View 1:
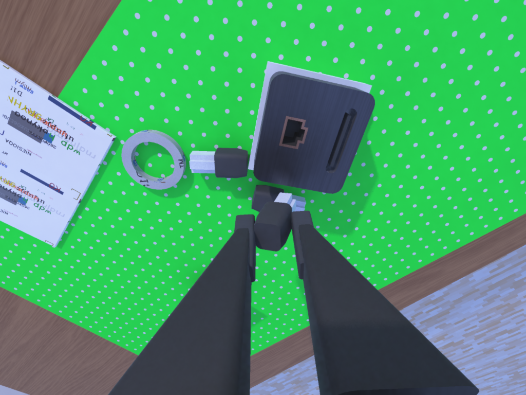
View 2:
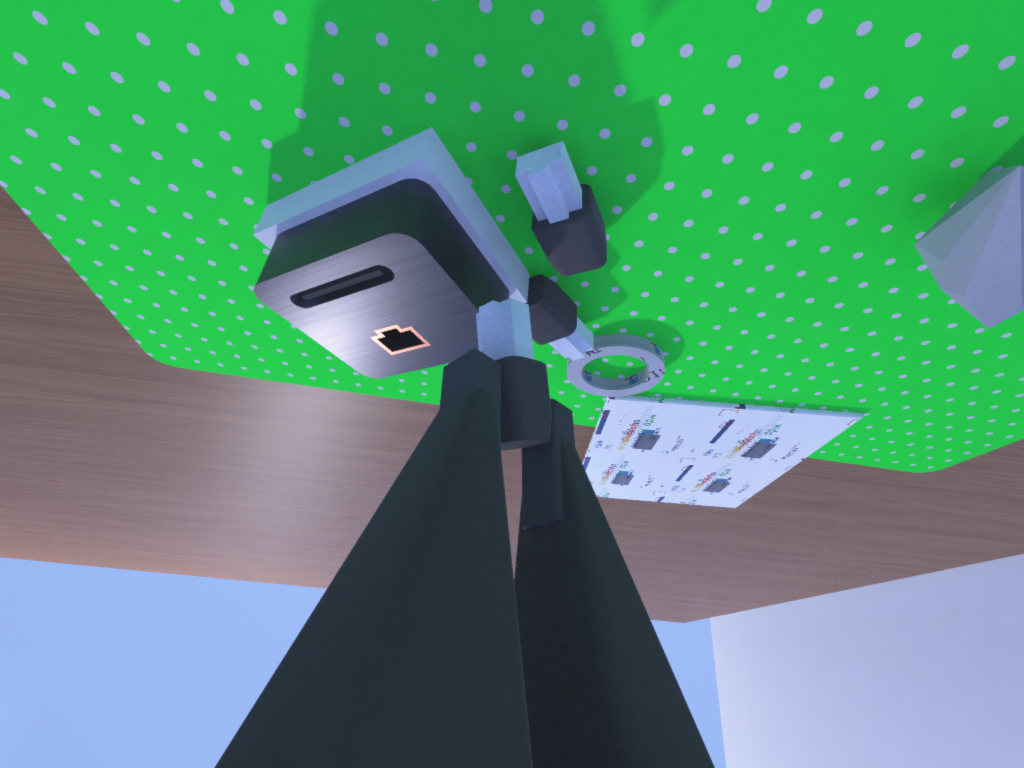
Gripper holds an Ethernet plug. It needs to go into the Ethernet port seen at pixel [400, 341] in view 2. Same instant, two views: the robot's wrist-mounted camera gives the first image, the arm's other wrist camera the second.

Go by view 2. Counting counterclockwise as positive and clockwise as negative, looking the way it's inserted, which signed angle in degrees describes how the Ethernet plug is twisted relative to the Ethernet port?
16°
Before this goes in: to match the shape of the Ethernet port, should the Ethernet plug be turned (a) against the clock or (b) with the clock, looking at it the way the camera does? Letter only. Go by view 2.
b
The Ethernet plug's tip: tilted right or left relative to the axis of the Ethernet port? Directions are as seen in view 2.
left
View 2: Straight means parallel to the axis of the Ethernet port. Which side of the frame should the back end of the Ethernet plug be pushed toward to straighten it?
Left
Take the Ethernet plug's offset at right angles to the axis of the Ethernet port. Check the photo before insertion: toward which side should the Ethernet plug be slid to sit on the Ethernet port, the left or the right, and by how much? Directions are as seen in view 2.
The left, 24.7 mm
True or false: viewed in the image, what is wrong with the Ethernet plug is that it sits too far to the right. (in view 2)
True
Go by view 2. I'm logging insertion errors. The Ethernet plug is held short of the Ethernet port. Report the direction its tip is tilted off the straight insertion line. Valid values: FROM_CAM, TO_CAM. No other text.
TO_CAM
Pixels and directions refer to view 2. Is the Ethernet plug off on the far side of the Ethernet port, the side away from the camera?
No
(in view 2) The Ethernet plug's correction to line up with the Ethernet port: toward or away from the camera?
Away
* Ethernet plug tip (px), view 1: (286, 202)
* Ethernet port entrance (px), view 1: (292, 133)
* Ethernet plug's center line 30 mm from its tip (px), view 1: (269, 232)
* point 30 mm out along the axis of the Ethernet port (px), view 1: (299, 154)
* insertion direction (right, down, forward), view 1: [0.01, -0.50, 0.87]
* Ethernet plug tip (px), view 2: (501, 308)
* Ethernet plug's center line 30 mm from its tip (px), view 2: (512, 429)
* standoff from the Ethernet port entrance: 3.4 mm
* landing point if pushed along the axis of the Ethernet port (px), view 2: (503, 297)
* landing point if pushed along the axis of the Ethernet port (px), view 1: (285, 199)
